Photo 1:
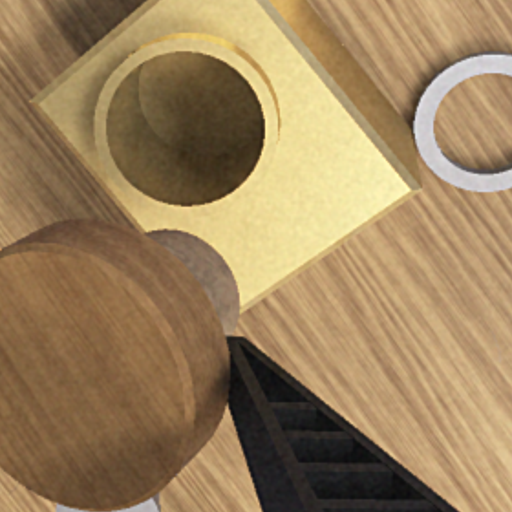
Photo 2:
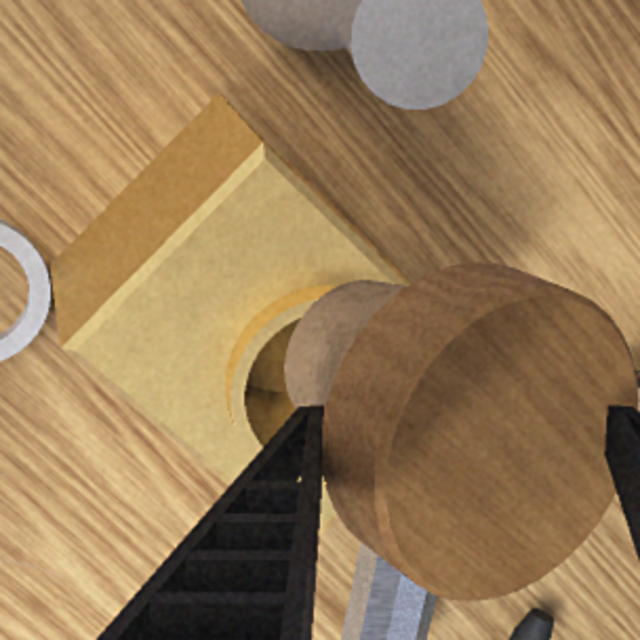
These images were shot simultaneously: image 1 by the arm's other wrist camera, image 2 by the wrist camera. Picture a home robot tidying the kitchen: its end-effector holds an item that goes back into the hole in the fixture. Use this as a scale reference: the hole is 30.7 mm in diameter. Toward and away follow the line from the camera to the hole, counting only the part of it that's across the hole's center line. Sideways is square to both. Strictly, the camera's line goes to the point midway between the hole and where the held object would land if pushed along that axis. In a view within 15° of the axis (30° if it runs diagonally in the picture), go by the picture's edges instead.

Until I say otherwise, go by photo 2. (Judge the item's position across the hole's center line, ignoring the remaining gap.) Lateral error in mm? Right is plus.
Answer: -4.3 mm

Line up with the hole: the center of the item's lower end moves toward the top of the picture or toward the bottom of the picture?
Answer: Down

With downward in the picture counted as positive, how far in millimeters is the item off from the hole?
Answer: -20.1 mm

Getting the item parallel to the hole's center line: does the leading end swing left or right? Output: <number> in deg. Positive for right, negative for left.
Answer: 17

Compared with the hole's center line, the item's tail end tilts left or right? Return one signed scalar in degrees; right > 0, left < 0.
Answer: 17
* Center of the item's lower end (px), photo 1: (175, 294)
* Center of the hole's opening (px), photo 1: (184, 130)
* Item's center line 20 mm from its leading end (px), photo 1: (120, 336)
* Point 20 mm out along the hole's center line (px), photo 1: (169, 157)
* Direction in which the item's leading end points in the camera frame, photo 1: [0.54, -0.29, 0.79]
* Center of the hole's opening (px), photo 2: (330, 391)
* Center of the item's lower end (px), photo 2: (353, 356)
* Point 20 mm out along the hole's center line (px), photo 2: (358, 438)
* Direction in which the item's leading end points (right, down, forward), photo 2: [-0.54, -0.26, 0.80]
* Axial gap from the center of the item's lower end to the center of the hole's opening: 34.2 mm
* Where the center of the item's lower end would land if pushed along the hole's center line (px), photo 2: (304, 286)
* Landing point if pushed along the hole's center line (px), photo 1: (199, 231)
